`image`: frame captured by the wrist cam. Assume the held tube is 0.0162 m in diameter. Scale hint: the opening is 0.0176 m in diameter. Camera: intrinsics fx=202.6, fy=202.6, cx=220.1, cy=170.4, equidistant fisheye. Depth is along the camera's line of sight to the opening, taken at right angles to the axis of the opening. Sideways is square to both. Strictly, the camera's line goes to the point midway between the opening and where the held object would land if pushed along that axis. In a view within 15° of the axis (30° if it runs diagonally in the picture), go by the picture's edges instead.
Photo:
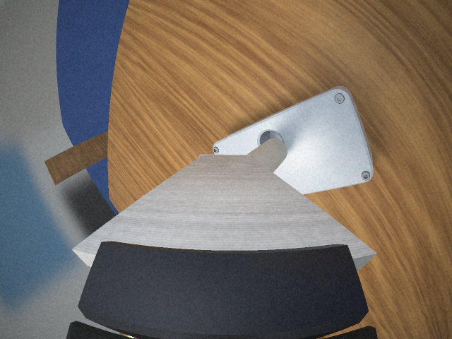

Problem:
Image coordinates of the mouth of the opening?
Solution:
(270, 143)
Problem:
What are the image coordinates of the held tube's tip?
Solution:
(274, 150)
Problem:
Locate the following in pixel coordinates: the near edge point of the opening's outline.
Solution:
(278, 136)
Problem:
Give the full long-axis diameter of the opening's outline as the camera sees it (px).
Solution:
26 px
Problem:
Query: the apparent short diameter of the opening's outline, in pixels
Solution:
22 px
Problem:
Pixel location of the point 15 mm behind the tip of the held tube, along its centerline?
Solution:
(266, 158)
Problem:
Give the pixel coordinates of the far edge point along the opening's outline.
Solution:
(262, 151)
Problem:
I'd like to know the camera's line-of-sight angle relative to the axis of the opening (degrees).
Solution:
32°
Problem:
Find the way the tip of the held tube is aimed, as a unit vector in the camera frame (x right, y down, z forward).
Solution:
[0.55, -0.37, 0.75]
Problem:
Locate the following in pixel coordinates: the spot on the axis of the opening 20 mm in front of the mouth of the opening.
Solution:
(256, 155)
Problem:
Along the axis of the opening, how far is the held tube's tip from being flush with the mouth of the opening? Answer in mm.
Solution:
7 mm
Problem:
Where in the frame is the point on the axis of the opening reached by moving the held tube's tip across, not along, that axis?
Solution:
(265, 147)
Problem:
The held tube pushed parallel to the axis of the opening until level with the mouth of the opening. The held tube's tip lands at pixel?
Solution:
(279, 146)
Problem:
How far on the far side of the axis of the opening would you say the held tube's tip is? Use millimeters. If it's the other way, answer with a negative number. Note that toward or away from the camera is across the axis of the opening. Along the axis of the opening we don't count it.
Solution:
-4
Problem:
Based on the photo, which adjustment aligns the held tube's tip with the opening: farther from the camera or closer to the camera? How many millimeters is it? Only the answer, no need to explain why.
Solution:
farther, 4 mm
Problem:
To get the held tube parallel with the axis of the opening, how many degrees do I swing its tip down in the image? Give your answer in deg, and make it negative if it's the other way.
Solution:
-1
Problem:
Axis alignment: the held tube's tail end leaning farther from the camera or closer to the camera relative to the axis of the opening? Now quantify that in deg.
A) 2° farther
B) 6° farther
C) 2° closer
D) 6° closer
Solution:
D
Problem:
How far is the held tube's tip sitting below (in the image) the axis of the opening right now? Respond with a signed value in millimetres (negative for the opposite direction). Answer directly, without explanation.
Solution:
5
